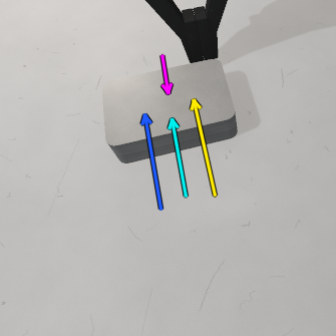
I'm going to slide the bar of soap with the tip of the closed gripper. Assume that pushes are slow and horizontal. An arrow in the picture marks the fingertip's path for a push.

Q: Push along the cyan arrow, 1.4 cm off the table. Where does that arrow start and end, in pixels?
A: From (185, 195) to (172, 119)

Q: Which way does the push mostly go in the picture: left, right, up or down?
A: up

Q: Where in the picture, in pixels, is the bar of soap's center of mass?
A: (171, 109)

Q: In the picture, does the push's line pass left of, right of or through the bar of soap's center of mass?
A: Through it

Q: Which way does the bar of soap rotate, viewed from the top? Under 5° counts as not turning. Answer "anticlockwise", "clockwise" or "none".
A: none
